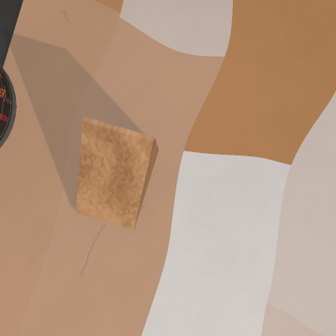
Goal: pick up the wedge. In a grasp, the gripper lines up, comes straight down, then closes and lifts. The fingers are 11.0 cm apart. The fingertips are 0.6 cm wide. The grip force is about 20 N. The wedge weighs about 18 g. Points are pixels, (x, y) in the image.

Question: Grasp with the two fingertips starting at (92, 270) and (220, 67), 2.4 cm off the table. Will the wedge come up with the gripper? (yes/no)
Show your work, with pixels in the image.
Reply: Way in: clear.
The fingers overlap it by 0.5 cm from their tips.
They meet a corner or a slope.
That's too steep for friction to hold.
Answer: no
